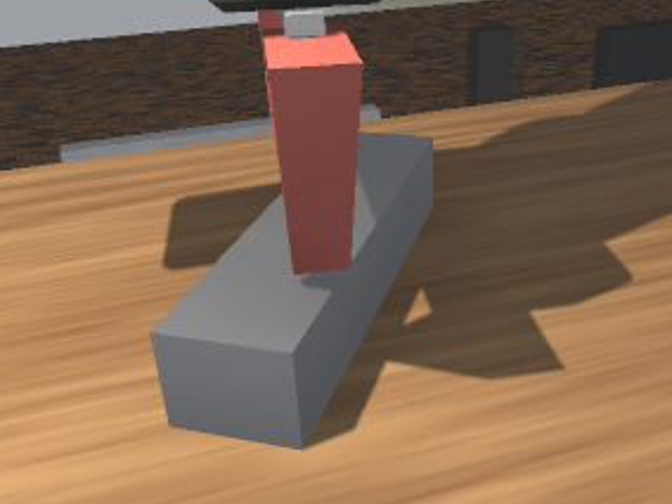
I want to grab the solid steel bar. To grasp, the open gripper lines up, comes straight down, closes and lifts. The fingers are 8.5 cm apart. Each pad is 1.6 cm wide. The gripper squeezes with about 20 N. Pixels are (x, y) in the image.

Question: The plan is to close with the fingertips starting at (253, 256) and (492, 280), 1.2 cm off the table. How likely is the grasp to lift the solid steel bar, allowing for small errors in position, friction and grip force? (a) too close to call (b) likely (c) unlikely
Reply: b
